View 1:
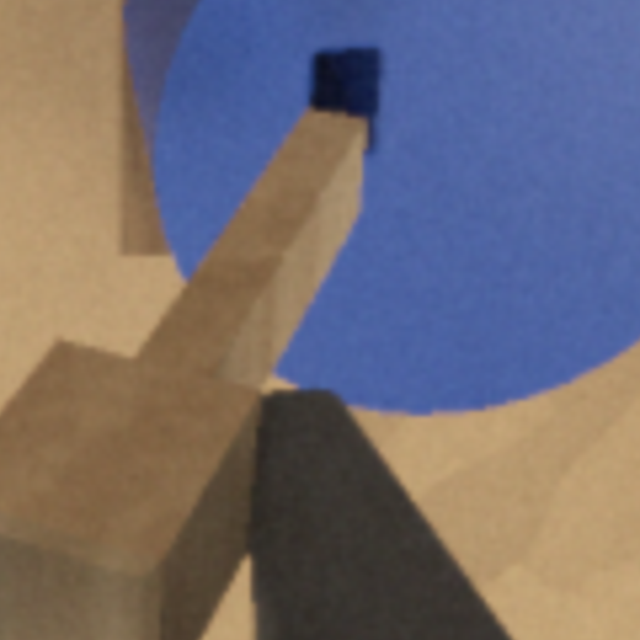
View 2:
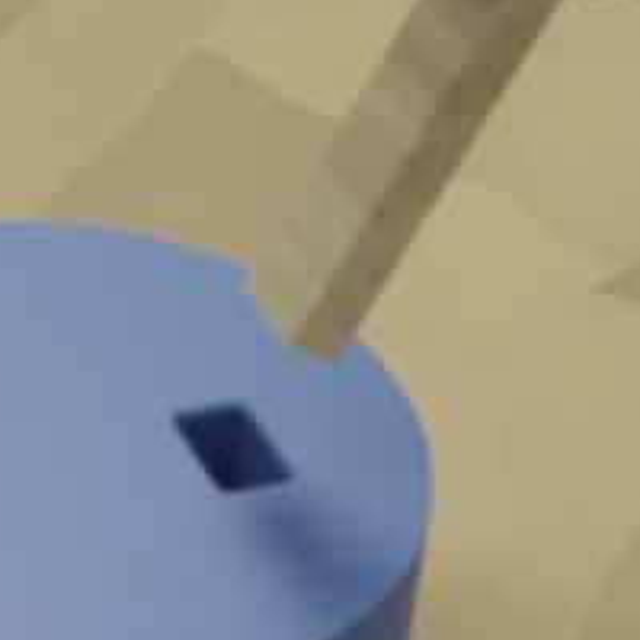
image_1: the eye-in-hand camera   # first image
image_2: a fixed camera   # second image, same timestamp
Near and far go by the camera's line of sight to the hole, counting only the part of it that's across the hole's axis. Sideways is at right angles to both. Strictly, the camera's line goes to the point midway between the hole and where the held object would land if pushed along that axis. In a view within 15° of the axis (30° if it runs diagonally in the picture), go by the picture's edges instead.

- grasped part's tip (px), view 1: (331, 163)
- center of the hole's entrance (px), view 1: (345, 103)
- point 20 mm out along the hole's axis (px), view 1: (388, 187)
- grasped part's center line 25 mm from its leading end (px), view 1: (251, 295)
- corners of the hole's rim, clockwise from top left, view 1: (313, 52), (383, 49), (375, 153), (308, 156)
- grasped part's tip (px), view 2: (289, 325)
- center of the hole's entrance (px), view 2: (232, 446)
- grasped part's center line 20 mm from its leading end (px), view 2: (391, 158)
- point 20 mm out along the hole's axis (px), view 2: (253, 286)
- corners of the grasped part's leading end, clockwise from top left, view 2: (240, 287), (289, 303), (338, 364), (289, 348)
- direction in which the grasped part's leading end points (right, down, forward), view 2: [-0.50, 0.79, 0.35]
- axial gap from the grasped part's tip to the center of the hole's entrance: 14.3 mm
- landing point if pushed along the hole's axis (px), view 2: (274, 439)
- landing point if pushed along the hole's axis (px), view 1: (305, 105)
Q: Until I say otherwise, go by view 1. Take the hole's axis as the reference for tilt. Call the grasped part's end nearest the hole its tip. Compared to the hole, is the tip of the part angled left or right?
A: Right.
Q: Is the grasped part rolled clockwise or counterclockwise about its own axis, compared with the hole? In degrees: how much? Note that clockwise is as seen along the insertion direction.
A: 0 degrees
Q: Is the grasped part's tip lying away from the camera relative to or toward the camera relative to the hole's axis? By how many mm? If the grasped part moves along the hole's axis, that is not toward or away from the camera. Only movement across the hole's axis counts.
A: toward, 2.1 mm
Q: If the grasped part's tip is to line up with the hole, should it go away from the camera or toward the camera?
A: away
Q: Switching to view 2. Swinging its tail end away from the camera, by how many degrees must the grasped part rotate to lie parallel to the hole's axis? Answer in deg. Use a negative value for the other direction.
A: -17
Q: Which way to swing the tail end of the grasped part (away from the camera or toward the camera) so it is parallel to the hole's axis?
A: toward
